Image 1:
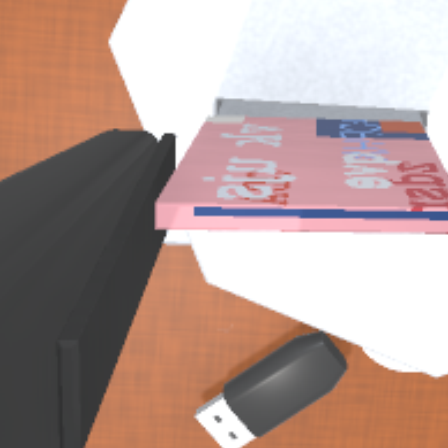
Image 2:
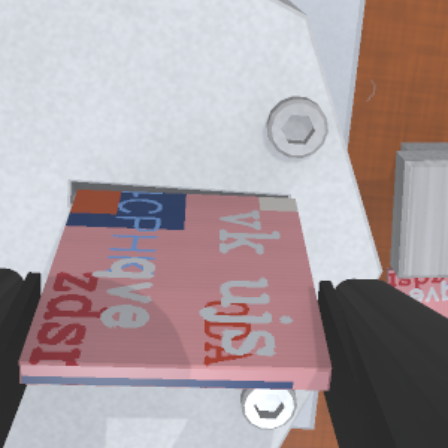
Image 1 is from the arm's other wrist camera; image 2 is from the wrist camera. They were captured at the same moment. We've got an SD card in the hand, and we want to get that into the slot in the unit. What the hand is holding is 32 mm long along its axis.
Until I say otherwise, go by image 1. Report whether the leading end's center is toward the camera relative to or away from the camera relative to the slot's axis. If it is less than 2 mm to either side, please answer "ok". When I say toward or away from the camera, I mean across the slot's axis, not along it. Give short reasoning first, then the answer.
Image 1: leading end at [315, 127], slot at [322, 117]
Image 2: leading end at [187, 201], slot at [180, 200]
Let g be the gap along the axis, d the offset away from image 1's camera, and s the offset to the right in image 1
s ≈ -0.8 mm
In image 1 it looks 1.1 mm out along the axis: 0.33 g + 0.94 d + 0.01 s = 1.1
In image 2 it looks 0.1 mm out along the axis: 0.31 g - 0.95 d + 0.03 s = 0.1
Solving: g = 1.9 mm, d = 0.5 mm
So: ok

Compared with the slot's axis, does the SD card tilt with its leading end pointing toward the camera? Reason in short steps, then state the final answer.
Leading end at [315, 127]
30 mm back along its center line: [313, 211]
If it were straight, that would be at [308, 255]
The difference has a component of 43.2 px toward the camera
At about 11.48 px/mm, that's 43.2 / 11.48 = 3.8 mm
Its back end leans asin(3.8 / 30) = 7° that way, so its leading end points away from the camera
So: no

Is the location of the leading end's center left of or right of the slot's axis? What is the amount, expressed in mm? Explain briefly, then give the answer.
Leading end at [315, 127], slot at [322, 117]
Gap along the axis ≈ 1.9 mm
Pushed straight in, it lands at [315, 121]
Its miss has a component of 7.0 px left
Scale that way ≈ 8.65 px/mm
Offset = 7.0 / 8.65 = 0.8 mm
So: left, 0.8 mm

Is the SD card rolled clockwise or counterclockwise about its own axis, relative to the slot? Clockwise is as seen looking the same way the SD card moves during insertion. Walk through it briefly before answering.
Across its leading end, its midline runs from [208, 124] to [419, 130]
Matched to the slot, that would run from [208, 121] to [419, 133]
So it's rolled about 2° counterclockwise
So: counterclockwise
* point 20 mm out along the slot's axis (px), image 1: [320, 188]
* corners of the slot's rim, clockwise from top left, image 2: [70, 182], [288, 196], [286, 218], [69, 204]
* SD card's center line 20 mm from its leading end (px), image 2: [181, 296]
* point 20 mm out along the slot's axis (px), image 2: [175, 267]
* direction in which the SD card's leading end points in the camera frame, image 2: [-0.07, -0.37, 0.93]
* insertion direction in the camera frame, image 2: [-0.08, -0.25, 0.97]
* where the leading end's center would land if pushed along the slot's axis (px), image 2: [187, 196]

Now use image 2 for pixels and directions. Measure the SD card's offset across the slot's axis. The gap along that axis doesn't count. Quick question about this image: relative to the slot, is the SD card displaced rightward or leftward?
It's displaced rightward.
